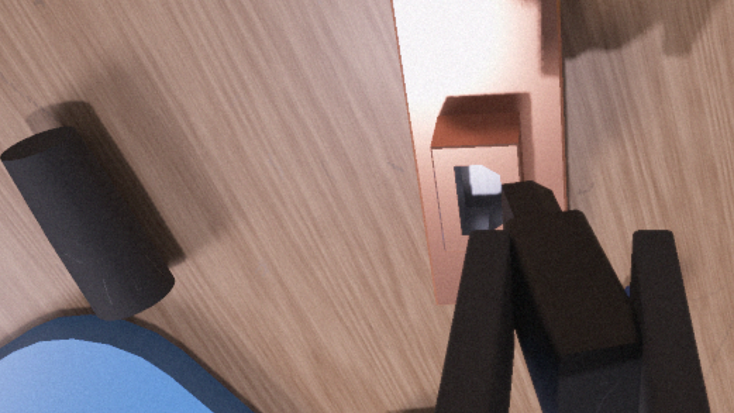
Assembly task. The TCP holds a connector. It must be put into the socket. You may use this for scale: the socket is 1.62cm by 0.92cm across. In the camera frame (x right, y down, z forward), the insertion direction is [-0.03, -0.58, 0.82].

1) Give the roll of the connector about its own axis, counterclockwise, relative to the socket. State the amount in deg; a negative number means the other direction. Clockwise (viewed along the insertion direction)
-2

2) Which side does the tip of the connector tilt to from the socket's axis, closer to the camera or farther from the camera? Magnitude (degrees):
Closer, 1°

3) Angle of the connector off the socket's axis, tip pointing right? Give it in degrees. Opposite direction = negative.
-13

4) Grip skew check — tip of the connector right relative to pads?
No

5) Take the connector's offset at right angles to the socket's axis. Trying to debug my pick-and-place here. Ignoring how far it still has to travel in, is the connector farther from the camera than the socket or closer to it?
Closer
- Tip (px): (527, 221)
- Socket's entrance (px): (479, 200)
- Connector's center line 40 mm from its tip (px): (595, 381)
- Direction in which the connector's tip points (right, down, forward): [-0.26, -0.59, 0.77]
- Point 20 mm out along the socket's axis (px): (474, 252)
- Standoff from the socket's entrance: 0.0323 m
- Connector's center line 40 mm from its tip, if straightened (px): (525, 380)
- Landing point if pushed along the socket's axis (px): (528, 139)
